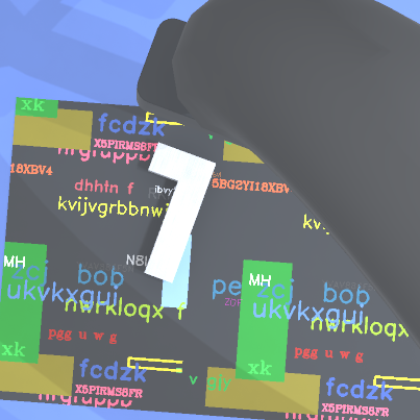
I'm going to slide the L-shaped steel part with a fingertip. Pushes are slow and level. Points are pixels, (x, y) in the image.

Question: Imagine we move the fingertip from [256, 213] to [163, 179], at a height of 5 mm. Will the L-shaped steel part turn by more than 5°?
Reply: Yes.
